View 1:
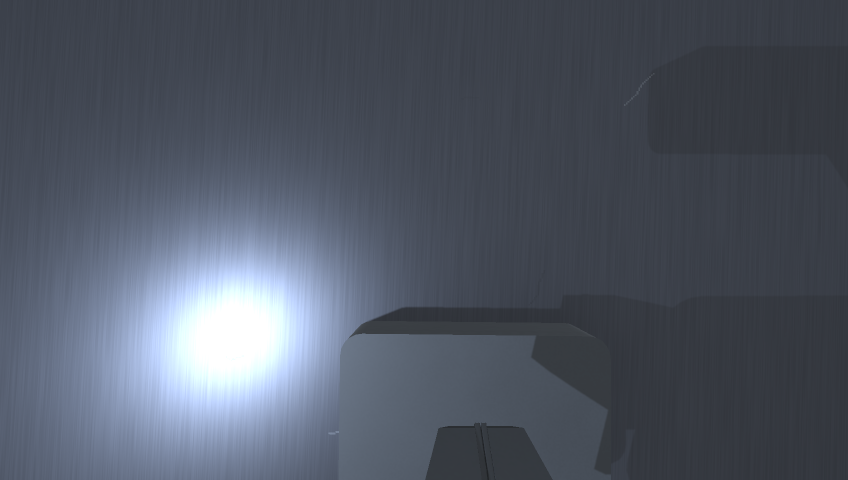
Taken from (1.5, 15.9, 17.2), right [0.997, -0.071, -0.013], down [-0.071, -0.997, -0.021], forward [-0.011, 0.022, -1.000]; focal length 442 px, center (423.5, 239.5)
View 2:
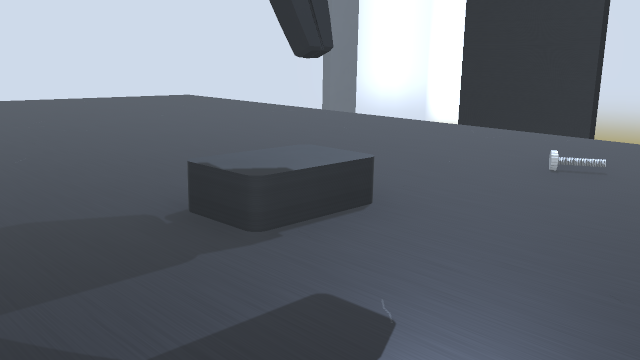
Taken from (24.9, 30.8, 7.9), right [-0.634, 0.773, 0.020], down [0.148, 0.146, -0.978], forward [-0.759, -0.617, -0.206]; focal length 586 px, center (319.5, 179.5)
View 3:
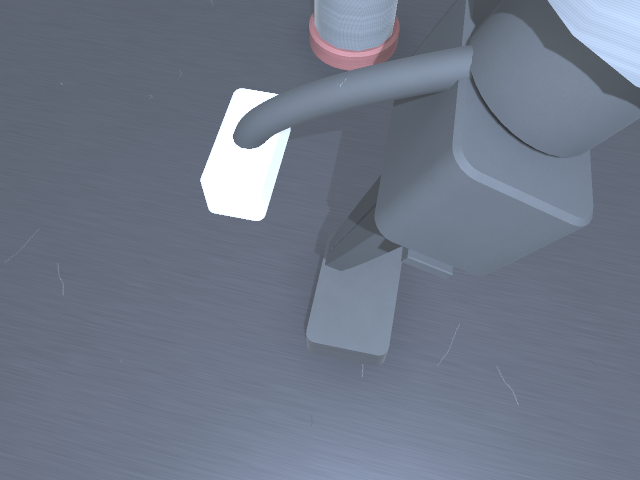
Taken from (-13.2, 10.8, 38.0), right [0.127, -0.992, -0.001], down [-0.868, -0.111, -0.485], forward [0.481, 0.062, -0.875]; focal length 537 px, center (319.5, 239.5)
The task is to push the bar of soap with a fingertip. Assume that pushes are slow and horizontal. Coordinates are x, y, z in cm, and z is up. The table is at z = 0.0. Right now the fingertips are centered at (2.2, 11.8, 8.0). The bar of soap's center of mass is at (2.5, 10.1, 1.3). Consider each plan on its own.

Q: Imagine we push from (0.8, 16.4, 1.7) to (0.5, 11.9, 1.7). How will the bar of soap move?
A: It slides, and turns counterclockwise by about 15° (seen from above).

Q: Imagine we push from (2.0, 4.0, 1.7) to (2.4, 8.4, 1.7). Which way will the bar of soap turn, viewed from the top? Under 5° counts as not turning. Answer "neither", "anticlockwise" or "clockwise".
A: neither

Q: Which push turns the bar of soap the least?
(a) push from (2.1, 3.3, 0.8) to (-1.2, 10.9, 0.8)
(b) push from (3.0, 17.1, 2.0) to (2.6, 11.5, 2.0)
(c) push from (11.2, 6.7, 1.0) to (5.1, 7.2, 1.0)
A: (b)

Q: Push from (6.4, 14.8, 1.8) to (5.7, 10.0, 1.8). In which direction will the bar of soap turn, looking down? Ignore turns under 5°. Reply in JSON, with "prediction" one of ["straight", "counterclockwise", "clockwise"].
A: {"prediction": "clockwise"}

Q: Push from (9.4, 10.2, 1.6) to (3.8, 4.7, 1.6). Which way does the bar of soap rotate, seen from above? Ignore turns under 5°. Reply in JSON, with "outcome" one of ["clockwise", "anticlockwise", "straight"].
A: {"outcome": "clockwise"}
